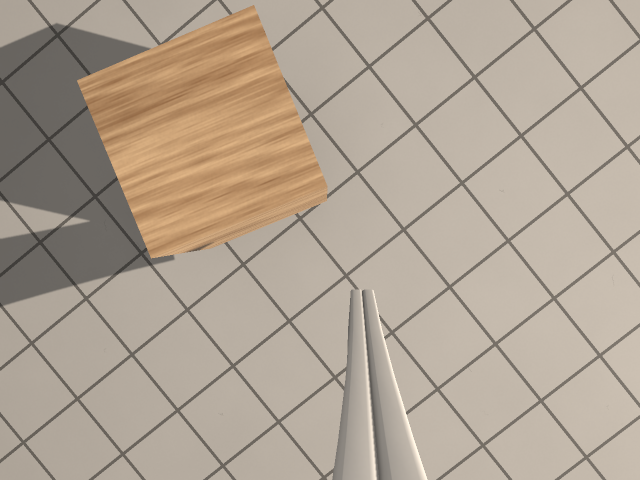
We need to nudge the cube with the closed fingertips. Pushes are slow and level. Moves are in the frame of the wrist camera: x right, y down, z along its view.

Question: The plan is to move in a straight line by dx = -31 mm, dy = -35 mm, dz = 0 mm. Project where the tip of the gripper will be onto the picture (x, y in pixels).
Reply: (254, 187)

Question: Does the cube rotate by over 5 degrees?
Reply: No.
